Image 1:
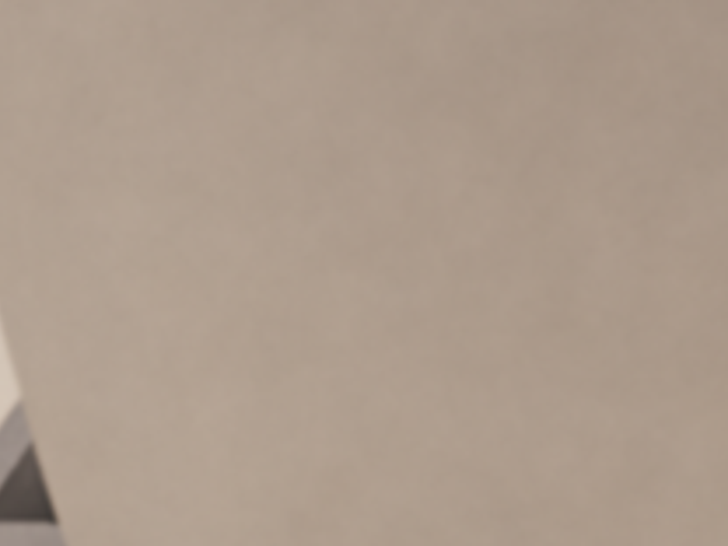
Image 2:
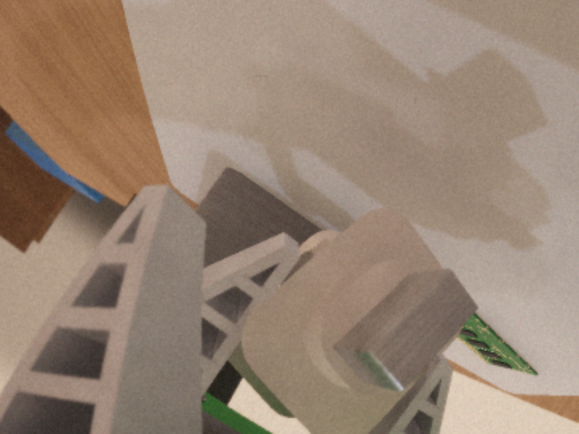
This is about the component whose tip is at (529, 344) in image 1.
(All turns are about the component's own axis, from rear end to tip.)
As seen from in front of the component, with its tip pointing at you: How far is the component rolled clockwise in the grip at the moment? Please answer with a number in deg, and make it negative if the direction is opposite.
15
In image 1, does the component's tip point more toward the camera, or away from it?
away
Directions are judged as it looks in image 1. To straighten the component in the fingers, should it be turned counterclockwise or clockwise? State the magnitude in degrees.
15 degrees clockwise
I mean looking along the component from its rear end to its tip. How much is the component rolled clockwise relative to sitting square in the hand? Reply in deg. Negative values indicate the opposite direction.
-15
